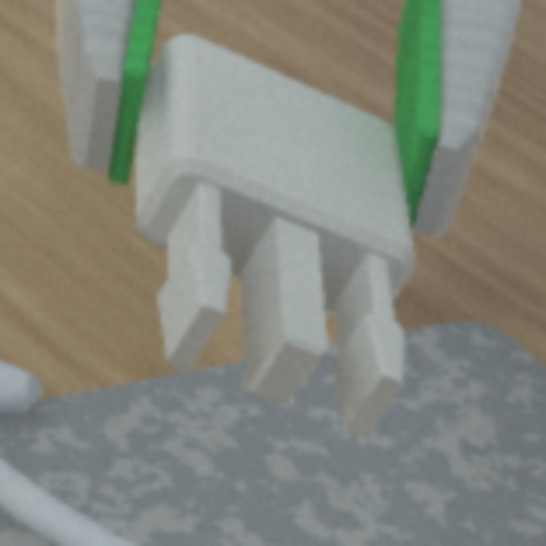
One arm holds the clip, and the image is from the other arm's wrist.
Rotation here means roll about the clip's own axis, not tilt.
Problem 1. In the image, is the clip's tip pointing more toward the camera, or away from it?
toward
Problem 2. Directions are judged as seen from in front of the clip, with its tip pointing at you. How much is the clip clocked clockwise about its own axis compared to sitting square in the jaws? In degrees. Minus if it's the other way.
17
